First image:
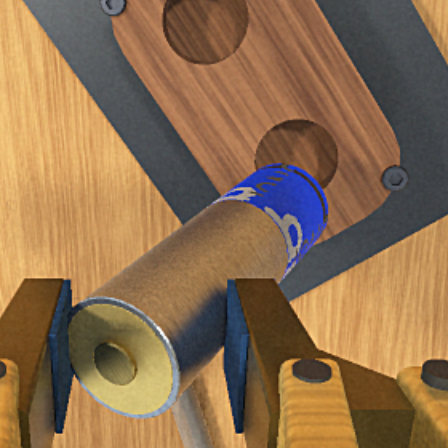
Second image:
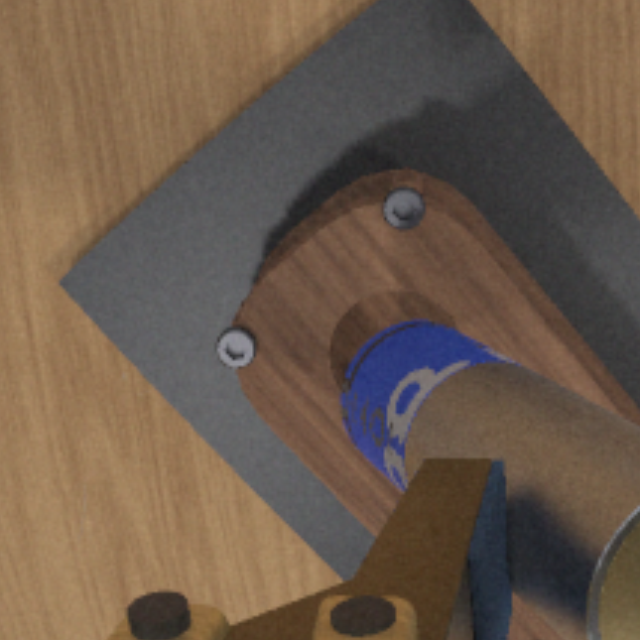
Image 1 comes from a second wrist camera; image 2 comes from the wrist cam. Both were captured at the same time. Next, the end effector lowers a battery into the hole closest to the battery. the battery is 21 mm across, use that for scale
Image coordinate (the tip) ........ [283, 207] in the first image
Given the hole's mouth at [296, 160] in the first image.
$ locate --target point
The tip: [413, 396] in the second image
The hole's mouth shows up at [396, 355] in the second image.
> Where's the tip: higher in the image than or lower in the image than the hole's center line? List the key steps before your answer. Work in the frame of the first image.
Tip at [283, 207], hole at [296, 160]
Gap along the axis ≈ 29.3 mm
Pushed straight in, it lands at [281, 175]
Its miss has a component of 15.6 px down in the image
Scale that way ≈ 3.73 px/mm
Offset = 15.6 / 3.73 = 4.2 mm
=> Lower

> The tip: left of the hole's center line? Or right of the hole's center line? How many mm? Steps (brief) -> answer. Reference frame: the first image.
Tip at [283, 207], hole at [296, 160]
Gap along the axis ≈ 29.3 mm
Pushed straight in, it lands at [281, 175]
Its miss has a component of 12.9 px left
Scale that way ≈ 3.85 px/mm
Offset = 12.9 / 3.85 = 3.4 mm
=> Left, 3.4 mm

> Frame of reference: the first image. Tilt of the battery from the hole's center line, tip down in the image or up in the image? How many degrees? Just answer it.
Up, 4°
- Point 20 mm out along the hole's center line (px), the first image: [298, 180]
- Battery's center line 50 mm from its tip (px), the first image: [179, 303]
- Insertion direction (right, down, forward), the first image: [0.16, -0.39, 0.91]
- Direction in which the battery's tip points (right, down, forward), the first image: [0.50, -0.41, 0.76]
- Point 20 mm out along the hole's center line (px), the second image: [393, 401]
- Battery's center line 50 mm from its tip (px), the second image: [586, 517]
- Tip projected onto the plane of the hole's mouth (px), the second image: [415, 329]
